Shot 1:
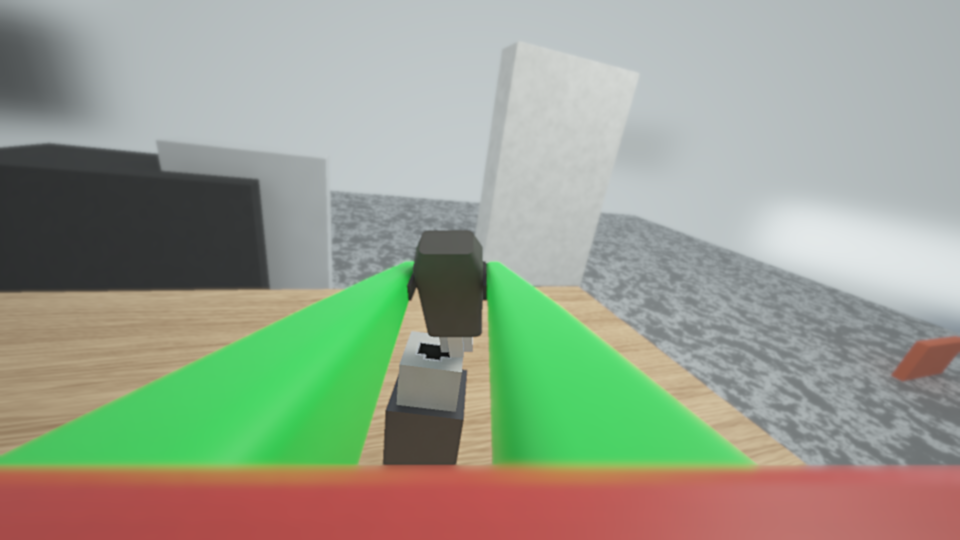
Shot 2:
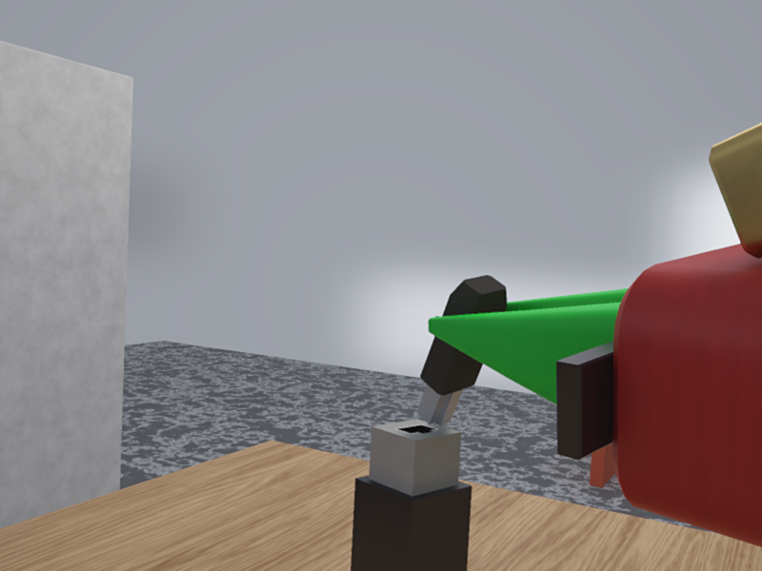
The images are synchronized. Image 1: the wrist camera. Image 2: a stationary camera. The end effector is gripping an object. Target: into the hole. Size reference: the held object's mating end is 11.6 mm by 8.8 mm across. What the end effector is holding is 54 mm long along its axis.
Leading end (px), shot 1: [457, 344]
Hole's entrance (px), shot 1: [434, 350]
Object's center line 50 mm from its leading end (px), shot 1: [448, 252]
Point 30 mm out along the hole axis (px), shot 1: [442, 278]
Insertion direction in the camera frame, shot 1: [-0.14, 0.92, 0.37]
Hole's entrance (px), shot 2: [416, 429]
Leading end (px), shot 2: [434, 414]
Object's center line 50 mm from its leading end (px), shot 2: [480, 294]
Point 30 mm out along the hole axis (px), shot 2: [421, 341]
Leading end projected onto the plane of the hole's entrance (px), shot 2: [433, 426]
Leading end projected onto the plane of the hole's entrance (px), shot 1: [456, 353]
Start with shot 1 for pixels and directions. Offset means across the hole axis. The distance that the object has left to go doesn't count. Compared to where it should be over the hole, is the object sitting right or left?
right
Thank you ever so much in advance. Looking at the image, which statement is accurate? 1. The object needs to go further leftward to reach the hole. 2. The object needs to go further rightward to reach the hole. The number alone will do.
1
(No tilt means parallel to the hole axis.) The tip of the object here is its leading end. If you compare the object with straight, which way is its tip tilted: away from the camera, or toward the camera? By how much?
Away from the camera, 27 degrees
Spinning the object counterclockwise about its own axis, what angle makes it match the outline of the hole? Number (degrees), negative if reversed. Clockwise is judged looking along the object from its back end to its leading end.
-3
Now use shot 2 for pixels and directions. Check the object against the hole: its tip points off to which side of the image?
Left
